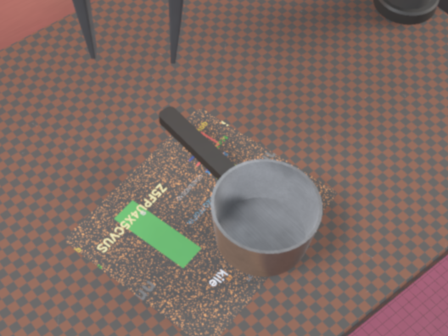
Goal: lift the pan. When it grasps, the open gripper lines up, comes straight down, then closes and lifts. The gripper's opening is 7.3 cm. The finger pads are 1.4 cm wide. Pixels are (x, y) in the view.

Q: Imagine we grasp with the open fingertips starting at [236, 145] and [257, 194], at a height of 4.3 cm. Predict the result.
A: It's held firmly, and lifts cleanly.
